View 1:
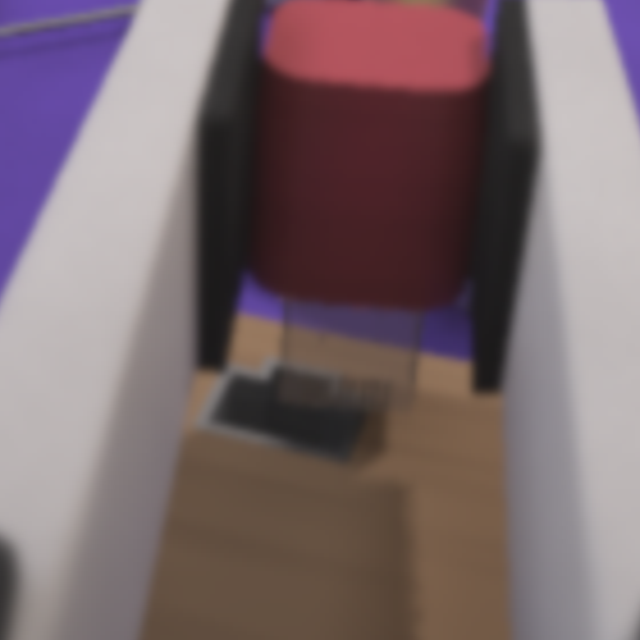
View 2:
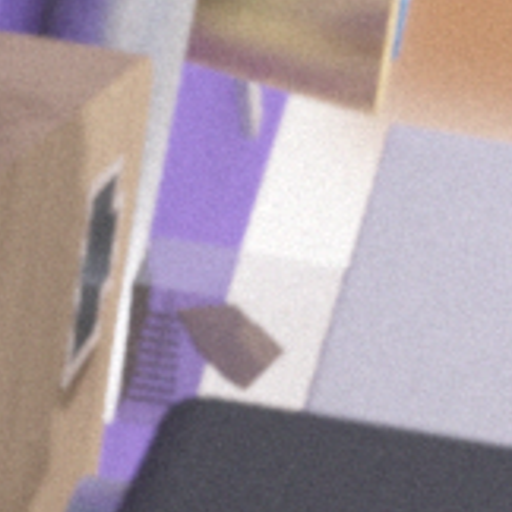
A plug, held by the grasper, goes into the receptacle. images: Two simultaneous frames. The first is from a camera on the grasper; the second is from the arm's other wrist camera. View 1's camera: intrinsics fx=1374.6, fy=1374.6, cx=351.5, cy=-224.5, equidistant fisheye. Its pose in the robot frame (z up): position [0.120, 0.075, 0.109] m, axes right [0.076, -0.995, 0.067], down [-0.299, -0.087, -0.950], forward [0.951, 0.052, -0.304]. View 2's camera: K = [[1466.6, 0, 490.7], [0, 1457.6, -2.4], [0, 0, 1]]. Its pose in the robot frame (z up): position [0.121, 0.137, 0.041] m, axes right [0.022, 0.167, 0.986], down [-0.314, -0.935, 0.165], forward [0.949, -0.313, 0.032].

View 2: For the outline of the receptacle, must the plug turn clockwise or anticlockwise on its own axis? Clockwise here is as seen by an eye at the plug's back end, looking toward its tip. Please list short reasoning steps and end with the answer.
Across its tip, its midline runs from (126, 394) to (140, 258)
Matched to the receptacle, that would run from (122, 402) to (144, 251)
So it's rolled about 12° anticlockwise
Answer: Clockwise

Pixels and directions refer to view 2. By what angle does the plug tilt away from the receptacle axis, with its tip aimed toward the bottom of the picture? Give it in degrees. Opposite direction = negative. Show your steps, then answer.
Tip at (133, 327)
10 mm back along its center line: (271, 349)
If it were straight, that would be at (271, 349)
The difference has a component of 0.5 px toward the bottom of the picture
At about 14.26 px/mm, that's 0.5 / 14.26 = 0.0 mm
Its back end leans asin(0.0 / 10) = 0° that way
Answer: 0

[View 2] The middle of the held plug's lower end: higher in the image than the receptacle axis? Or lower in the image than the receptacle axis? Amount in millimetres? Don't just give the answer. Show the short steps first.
Tip at (133, 327), receptacle at (93, 266)
Gap along the axis ≈ 2.9 mm
Pushed straight in, it lands at (93, 321)
Its miss has a component of 54.4 px toward the bottom of the picture
Scale that way ≈ 14.48 px/mm
Offset = 54.4 / 14.48 = 3.8 mm
Answer: 3.8 mm lower

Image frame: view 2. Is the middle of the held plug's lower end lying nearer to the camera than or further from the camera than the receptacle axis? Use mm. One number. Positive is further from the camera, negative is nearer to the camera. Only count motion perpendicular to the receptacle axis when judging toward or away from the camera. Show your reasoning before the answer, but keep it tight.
View 2: tip at (133, 327), receptacle at (93, 266)
View 1: tip at (346, 385), receptacle at (284, 412)
Let g be the gap along the axis, d the offset away from view 2's camera, and s the offset downward in view 2
s ≈ 3.8 mm
In view 2 it looks 3.6 mm out along the axis: 0.98 g + 0.19 d = 3.6
In view 1 it looks 5.4 mm across the axis (right is positive): 0.59 d + 0.81 s = 5.4
Solving: g = 2.9 mm, d = 3.9 mm
Answer: 3.9
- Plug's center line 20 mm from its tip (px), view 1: (363, 210)
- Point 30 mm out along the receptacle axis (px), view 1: (300, 141)
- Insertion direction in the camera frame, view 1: [-0.07, 0.95, 0.30]
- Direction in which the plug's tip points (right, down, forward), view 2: [-0.99, -0.17, -0.03]
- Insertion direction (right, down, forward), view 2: [-0.99, -0.16, -0.03]
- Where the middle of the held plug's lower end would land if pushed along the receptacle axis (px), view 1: (344, 408)

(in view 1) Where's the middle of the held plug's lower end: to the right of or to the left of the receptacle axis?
Right

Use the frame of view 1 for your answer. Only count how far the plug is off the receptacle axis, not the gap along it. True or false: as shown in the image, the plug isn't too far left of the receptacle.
True
